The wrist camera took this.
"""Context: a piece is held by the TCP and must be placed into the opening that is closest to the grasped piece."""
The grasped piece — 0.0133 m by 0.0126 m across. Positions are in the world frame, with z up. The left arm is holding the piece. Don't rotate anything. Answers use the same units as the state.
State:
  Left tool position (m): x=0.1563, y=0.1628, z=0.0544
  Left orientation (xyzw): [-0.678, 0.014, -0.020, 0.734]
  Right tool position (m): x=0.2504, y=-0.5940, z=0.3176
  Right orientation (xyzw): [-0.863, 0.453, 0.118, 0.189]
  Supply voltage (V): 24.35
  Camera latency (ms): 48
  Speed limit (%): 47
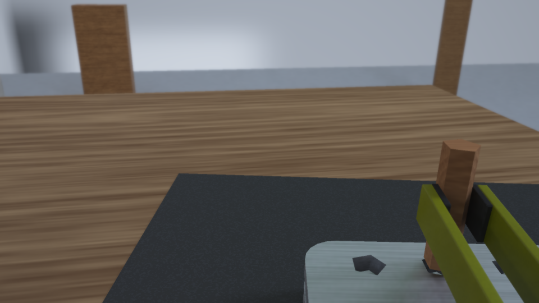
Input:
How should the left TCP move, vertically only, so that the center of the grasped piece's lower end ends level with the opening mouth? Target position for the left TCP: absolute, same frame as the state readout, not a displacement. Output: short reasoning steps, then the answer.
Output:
Now at x=0.1563, y=0.1628, z=0.0544
Move by x=0.0000, y=0.0000, z=-0.0015
x: 0.1563 + 0.0000 = 0.1563
y: 0.1628 + 0.0000 = 0.1628
z: 0.0544 - 0.0015 = 0.0529
So: x=0.1563, y=0.1628, z=0.0529

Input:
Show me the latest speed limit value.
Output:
47%

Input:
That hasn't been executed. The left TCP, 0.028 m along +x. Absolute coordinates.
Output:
x=0.1843, y=0.1628, z=0.0544
